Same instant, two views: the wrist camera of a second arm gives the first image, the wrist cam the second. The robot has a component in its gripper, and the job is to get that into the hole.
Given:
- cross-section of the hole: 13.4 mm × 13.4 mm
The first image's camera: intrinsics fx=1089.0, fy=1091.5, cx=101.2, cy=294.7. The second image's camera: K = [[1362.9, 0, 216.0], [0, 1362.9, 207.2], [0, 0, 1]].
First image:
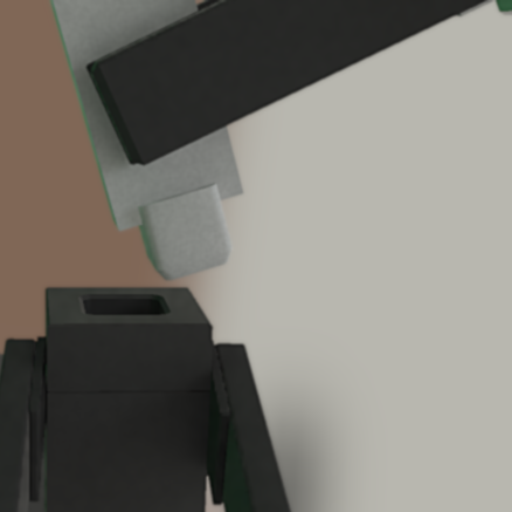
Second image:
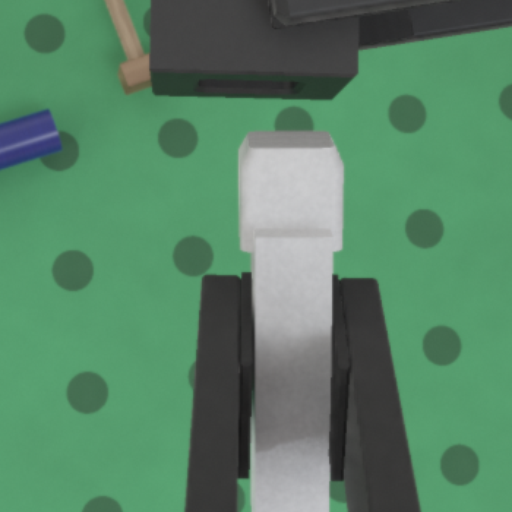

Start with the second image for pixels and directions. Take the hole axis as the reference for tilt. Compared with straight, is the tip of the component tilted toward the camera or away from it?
The tip is tilted 17° toward the camera.
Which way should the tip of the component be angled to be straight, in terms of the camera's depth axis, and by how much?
Away from the camera, 17°
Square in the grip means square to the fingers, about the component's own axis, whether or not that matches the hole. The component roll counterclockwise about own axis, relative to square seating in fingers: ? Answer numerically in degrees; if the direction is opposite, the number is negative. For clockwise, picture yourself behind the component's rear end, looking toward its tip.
-1
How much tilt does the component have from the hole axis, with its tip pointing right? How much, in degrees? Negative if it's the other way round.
-1
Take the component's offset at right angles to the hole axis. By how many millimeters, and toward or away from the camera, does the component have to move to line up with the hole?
10 mm away from the camera.
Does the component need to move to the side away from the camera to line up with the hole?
Yes
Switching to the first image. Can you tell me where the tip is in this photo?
(192, 264)
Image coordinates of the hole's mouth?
(123, 304)
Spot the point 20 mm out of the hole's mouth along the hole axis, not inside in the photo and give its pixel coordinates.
(126, 185)
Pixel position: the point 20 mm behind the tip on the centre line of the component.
(160, 147)
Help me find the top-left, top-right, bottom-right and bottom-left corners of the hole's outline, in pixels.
(82, 294), (158, 294), (167, 313), (86, 314)
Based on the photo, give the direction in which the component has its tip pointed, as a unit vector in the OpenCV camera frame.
[0.27, 0.92, 0.28]
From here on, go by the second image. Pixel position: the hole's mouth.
(248, 87)
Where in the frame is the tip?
(289, 139)
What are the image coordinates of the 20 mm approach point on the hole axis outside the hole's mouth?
(245, 235)
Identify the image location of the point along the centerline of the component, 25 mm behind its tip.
(288, 325)
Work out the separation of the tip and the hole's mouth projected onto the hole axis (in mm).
8
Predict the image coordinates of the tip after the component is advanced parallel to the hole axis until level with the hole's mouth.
(291, 77)
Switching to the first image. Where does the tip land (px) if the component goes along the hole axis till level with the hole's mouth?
(190, 311)
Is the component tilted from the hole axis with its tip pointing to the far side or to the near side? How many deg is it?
4° to the far side
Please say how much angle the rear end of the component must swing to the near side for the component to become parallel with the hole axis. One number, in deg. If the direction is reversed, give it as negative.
-4
